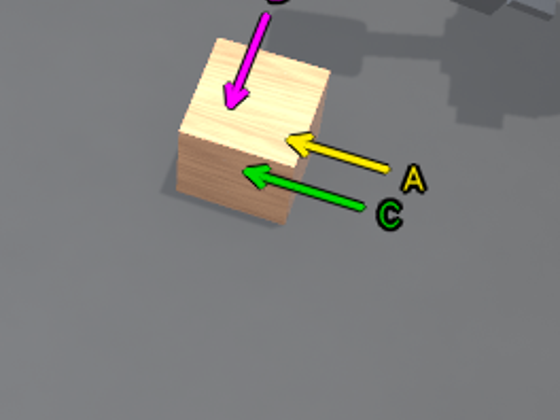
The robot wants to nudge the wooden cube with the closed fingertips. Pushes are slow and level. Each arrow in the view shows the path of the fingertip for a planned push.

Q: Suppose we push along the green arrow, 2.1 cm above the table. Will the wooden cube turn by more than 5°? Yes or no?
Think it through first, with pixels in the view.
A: The push goes from (361, 207) to (248, 171).
In the view, it goes mostly left.
The center of mass is at (251, 132). Projected to the push's height, it's at (250, 139).
The push's line passes below the center of mass.
Pushing left, below the center of mass, turns it clockwise.
Answer: Yes
